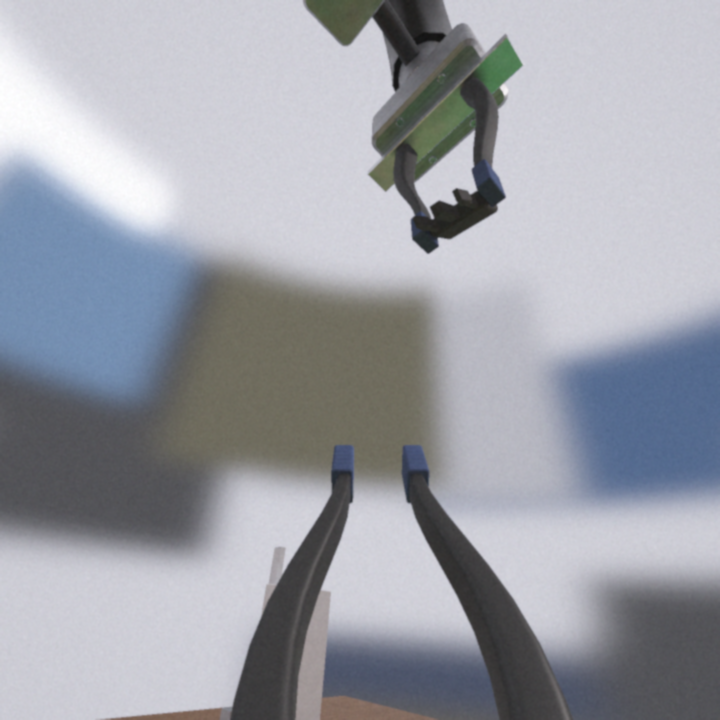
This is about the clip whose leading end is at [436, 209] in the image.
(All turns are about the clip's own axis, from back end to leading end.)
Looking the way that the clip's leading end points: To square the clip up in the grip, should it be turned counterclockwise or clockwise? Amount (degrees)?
Clockwise, 6°
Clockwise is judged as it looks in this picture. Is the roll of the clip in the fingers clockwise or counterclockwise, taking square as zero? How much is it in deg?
Clockwise, 6°
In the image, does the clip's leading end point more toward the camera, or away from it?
Toward
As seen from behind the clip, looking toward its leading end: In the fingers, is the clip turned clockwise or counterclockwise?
Counterclockwise
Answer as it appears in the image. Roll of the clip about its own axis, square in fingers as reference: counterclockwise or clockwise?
Clockwise
